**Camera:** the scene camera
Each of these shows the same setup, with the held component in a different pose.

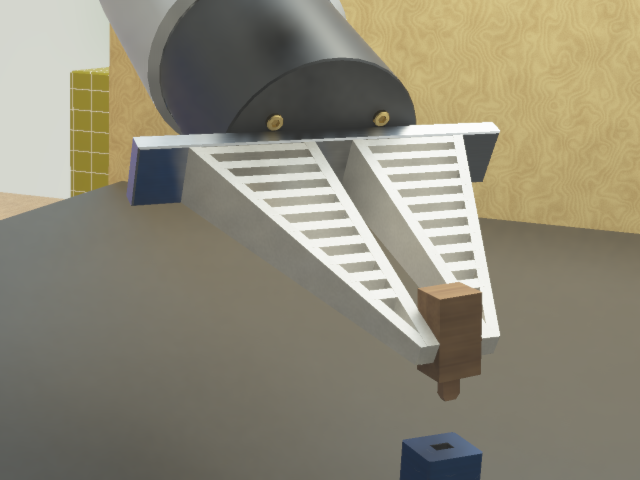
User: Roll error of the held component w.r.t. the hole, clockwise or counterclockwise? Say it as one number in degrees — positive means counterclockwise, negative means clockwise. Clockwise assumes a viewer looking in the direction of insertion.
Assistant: 0.0
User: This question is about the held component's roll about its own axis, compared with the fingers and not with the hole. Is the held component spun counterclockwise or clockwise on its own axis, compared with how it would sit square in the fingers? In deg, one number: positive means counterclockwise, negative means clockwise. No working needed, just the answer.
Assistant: 0.0
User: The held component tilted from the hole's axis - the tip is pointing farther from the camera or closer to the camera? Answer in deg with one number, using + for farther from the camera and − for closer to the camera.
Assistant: 2.0
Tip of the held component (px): (448,399)
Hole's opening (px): (442,446)
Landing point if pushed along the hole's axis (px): (444,444)
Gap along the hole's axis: 11.8 mm

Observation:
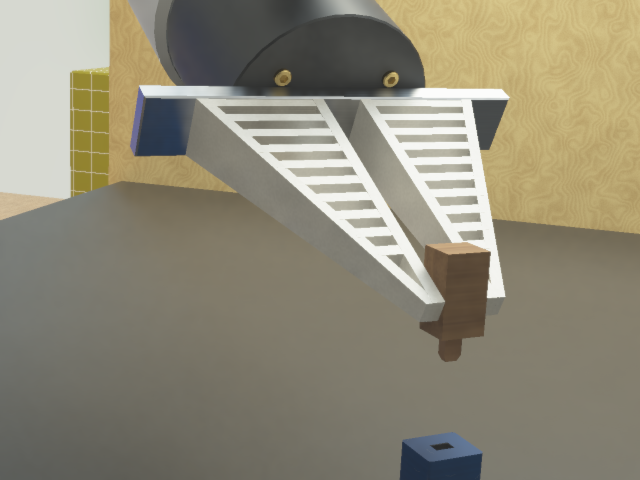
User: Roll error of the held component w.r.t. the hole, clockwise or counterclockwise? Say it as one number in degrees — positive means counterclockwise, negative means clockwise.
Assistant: 0.0
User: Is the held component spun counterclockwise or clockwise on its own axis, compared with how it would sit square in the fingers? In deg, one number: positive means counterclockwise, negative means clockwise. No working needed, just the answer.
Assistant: 0.0
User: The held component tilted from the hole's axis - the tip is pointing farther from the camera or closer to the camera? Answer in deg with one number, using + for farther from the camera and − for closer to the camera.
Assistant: 0.0
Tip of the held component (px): (449,360)
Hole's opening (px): (442,446)
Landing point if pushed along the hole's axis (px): (442,446)
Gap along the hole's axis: 22.2 mm

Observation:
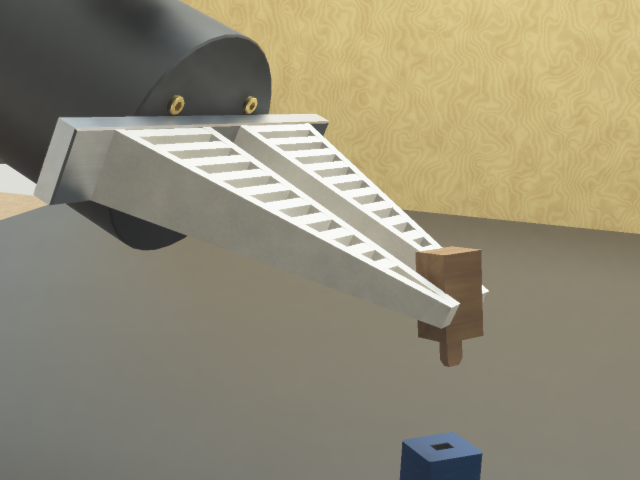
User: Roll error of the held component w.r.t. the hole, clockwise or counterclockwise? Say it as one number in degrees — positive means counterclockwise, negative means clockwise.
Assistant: 9.6
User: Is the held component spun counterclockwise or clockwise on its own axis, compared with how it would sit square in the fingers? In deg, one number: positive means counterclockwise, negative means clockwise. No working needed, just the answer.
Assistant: -25.8
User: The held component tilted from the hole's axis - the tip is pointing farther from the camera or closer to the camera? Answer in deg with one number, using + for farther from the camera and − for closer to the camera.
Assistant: -5.2
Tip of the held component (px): (451,365)
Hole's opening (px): (442,446)
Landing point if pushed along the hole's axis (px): (444,448)
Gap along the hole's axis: 21.3 mm

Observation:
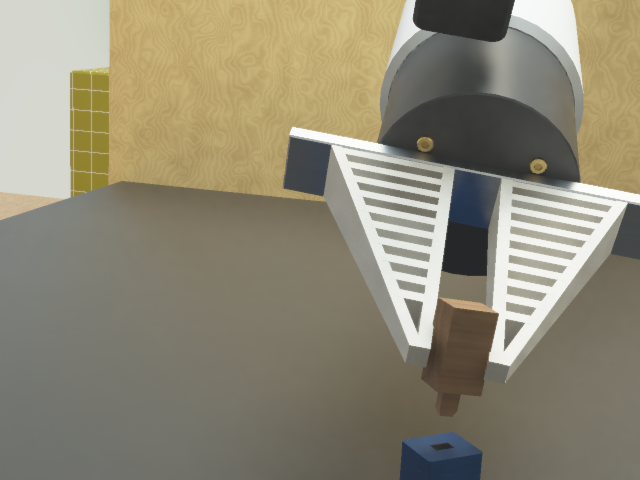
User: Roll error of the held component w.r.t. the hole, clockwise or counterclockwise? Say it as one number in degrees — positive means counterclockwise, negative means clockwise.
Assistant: -9.6
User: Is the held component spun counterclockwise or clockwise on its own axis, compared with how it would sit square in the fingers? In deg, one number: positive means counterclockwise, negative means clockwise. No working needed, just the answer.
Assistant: 21.9
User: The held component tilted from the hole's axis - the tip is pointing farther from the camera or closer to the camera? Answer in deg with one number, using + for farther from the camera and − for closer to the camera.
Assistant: -5.8
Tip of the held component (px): (444,415)
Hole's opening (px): (442,446)
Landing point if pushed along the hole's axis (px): (442,446)
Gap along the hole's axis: 8.2 mm

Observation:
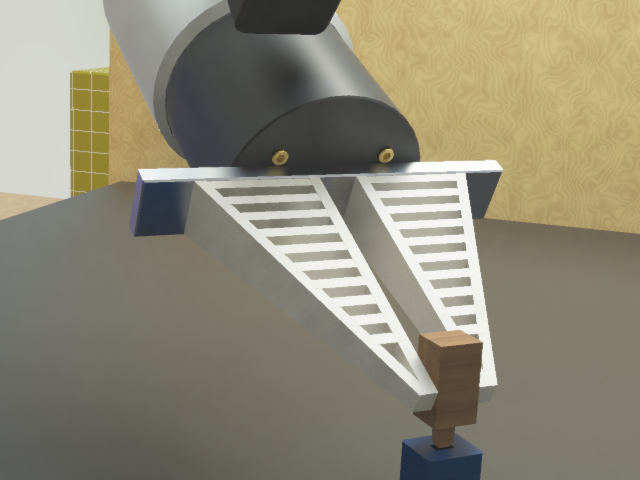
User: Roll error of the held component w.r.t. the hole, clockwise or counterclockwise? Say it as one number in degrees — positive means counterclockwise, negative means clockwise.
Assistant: 0.0
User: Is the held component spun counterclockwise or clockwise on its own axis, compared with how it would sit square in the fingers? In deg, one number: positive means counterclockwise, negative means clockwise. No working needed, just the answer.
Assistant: 0.0
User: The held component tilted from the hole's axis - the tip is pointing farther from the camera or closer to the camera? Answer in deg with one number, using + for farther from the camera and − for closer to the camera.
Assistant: 0.1
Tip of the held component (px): (442,445)
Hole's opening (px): (442,446)
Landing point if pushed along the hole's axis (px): (442,446)
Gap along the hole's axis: 0.2 mm

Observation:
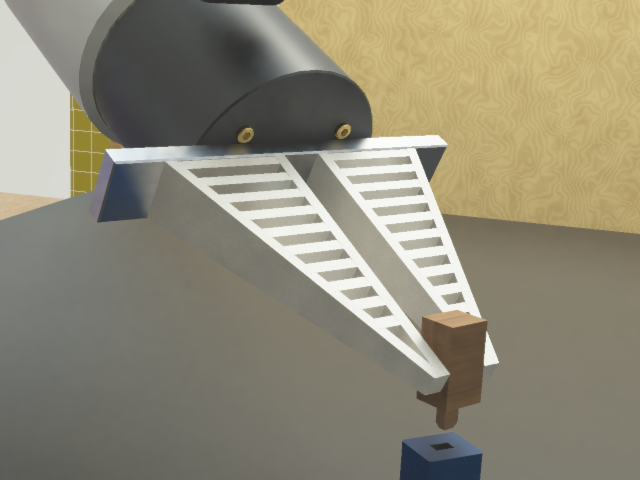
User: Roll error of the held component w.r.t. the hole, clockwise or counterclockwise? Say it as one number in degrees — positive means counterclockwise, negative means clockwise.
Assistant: 13.0
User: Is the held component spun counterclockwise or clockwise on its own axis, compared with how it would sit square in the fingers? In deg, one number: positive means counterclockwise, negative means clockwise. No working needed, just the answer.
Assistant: 0.0
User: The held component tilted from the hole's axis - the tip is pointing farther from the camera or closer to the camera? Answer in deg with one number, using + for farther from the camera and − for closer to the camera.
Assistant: 0.0
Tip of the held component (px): (446,427)
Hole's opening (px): (442,446)
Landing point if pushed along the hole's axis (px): (444,448)
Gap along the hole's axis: 5.4 mm

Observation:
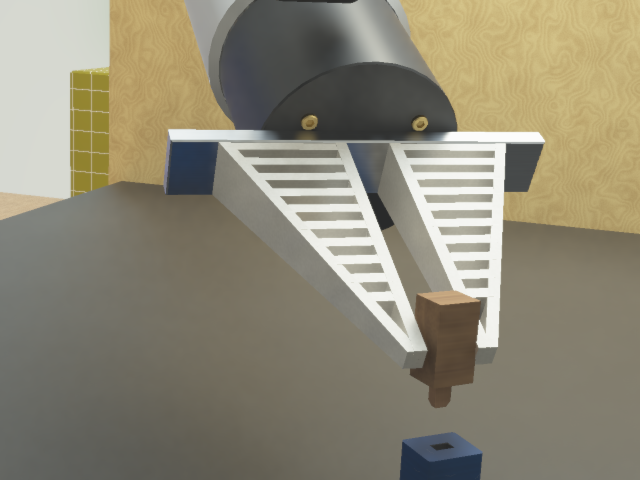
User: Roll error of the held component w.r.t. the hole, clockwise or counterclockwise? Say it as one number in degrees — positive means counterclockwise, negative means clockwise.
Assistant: 3.4
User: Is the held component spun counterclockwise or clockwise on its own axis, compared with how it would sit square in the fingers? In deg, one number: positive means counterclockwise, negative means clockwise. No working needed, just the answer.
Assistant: 12.6
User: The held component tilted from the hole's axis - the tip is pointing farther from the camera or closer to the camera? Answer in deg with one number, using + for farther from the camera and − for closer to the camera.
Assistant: -0.5
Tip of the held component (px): (438,406)
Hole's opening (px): (442,446)
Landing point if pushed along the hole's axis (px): (435,441)
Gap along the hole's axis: 9.4 mm

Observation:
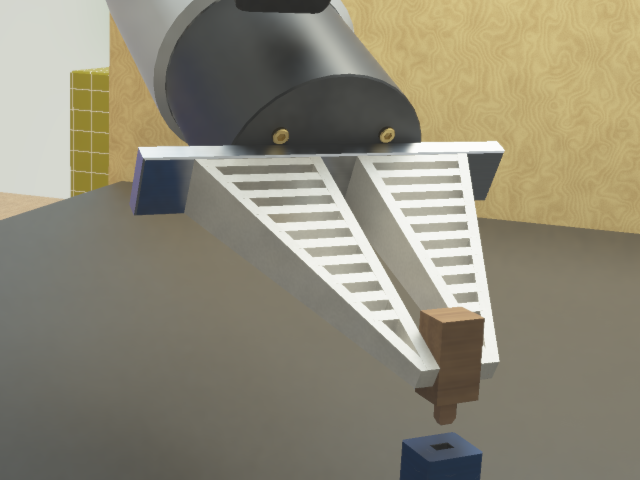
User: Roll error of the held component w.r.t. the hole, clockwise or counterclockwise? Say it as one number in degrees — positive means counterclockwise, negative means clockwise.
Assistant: 0.0
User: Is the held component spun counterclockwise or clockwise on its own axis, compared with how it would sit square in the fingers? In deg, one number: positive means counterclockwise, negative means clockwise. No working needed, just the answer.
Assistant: 0.0
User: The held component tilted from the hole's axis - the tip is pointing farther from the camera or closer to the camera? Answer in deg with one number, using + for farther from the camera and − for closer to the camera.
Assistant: 0.2
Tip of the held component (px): (444,423)
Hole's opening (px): (442,446)
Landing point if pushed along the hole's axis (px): (442,446)
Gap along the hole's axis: 6.1 mm
